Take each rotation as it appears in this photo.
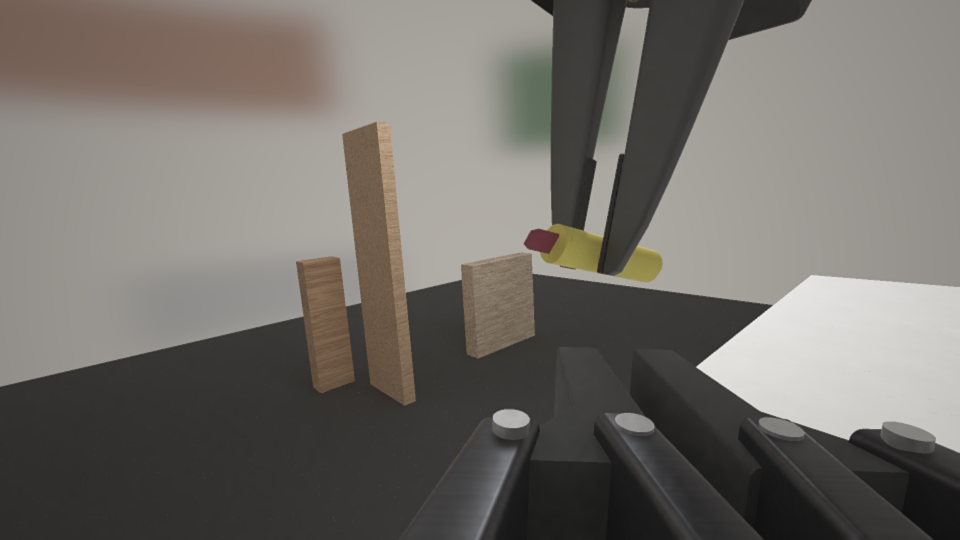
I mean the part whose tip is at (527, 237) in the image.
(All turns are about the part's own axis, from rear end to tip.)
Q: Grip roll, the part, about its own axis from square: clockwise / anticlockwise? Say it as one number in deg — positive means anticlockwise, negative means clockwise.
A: -28
